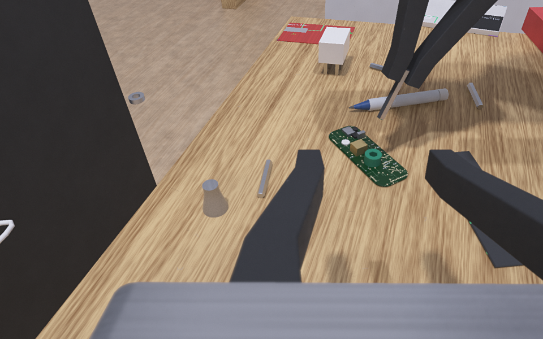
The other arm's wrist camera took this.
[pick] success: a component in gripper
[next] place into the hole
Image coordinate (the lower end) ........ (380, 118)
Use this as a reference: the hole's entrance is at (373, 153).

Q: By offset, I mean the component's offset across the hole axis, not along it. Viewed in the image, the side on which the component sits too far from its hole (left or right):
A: Right

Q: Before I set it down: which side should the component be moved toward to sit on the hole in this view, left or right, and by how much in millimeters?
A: Left, 1 millimeter

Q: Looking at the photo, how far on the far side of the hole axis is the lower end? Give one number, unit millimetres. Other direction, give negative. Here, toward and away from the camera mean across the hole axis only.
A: 2

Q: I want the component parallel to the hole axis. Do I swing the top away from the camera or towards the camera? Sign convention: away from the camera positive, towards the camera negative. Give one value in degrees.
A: -18

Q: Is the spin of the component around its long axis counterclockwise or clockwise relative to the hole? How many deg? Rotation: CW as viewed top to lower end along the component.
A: Can't tell exactly from this view: somewhere between 34 deg clockwise and 13 deg counterclockwise. I'd look again from closer, or from another side.

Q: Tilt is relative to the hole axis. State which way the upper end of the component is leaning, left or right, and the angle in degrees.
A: Right, 19 degrees

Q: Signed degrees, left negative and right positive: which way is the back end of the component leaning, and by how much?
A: +19°

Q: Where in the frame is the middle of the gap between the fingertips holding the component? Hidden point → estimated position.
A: (399, 80)

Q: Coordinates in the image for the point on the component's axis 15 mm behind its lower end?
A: (390, 99)

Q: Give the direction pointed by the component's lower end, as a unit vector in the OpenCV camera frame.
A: [-0.33, 0.81, 0.48]

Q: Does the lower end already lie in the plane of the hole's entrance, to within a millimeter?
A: no

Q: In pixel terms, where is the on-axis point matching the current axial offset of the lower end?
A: (378, 120)

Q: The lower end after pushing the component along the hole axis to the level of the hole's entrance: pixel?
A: (375, 152)

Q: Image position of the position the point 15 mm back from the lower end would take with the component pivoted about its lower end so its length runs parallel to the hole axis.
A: (382, 100)

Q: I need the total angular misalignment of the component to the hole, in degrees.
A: 26 deg
